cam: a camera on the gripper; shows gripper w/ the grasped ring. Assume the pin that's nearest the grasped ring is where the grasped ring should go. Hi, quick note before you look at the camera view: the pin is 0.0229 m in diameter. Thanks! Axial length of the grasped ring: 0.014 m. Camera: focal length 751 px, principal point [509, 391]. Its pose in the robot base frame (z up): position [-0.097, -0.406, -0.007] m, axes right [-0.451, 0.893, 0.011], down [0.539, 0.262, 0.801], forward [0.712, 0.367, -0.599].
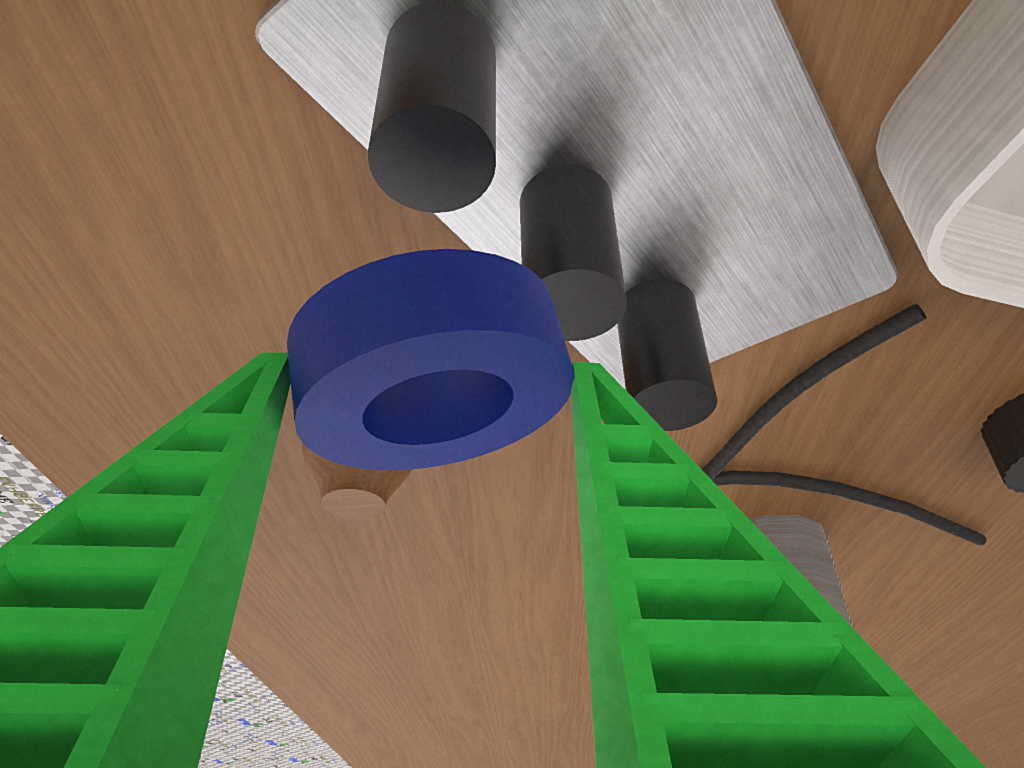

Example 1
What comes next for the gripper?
Tilt the grasped ring's tail end 13 deg left and 7 deg toward the camera, pivoting on its leading end. Move the grasped ring 0.9 mm left and 9.5 mm toward the camera. Then slide it straight on.
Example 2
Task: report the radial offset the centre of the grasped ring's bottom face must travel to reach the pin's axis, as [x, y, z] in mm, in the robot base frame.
[-8.7, -3.9, 0.0]
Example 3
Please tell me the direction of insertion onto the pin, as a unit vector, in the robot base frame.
[0.00, 0.00, -1.00]
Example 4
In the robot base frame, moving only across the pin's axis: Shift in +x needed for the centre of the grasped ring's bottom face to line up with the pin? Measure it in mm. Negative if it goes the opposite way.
-8.7
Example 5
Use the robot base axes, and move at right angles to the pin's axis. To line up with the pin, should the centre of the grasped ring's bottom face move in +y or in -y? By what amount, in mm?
-y, 3.9 mm
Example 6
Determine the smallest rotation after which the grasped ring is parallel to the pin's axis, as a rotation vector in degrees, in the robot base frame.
[15, -2, 0]
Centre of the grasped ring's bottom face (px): [424, 335]
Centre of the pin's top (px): [432, 162]
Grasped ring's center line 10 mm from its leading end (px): [434, 387]
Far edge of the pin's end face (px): [428, 212]
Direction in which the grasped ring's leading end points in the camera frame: [-0.22, -0.86, 0.46]
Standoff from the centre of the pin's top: 32.6 mm
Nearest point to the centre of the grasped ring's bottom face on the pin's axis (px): [421, 294]
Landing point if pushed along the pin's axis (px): [433, 205]
